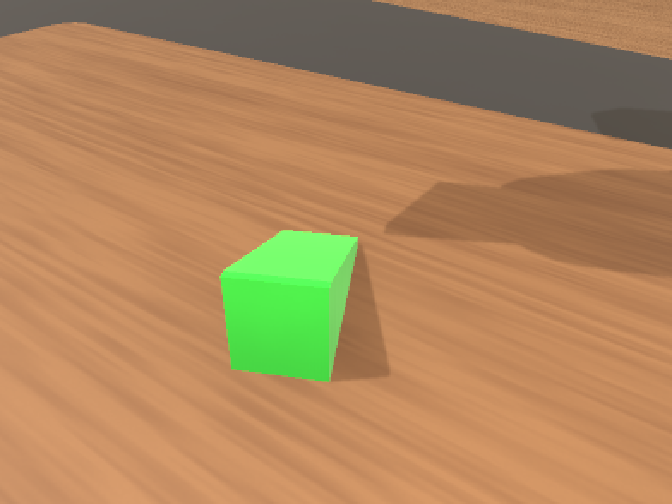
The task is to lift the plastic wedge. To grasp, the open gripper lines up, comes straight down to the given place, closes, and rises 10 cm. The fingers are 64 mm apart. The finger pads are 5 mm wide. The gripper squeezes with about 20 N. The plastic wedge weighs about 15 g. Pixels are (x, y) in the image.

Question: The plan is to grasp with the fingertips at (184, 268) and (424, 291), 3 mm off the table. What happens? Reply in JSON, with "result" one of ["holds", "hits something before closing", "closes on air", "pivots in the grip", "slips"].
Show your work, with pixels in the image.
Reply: Way in: clear.
The fingers overlap it by 11 mm from their tips.
Width at the pads: 21 mm
Once gripped, the pads press on it head-on.
Weight: about 15 g
Center of mass: (296, 288), 12 mm horizontally from the middle of where it's gripped
The pads can hold that.
Answer: {"result": "holds"}
